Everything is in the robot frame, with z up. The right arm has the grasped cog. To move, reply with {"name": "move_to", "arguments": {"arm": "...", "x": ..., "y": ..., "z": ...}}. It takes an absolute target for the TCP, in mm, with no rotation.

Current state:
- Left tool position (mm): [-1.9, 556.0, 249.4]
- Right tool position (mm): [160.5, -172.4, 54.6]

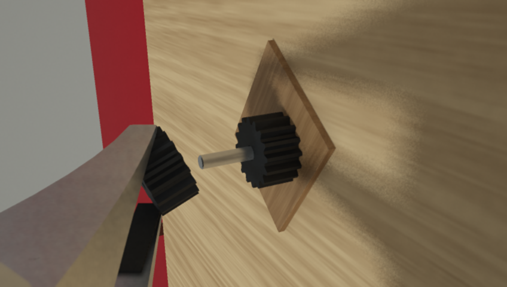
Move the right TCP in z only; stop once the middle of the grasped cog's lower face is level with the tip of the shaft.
{"name": "move_to", "arguments": {"arm": "right", "x": 160.5, "y": -172.4, "z": 46.0}}
